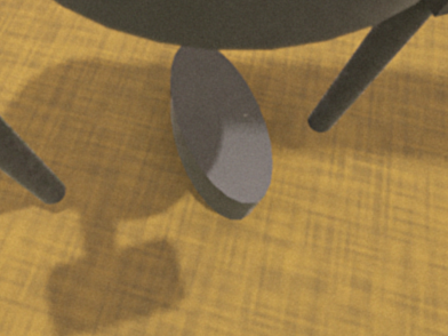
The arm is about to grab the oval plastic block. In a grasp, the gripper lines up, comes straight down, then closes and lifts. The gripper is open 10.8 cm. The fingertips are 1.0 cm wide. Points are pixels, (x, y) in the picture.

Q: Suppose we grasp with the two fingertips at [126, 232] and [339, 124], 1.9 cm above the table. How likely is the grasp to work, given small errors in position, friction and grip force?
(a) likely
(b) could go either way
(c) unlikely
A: b
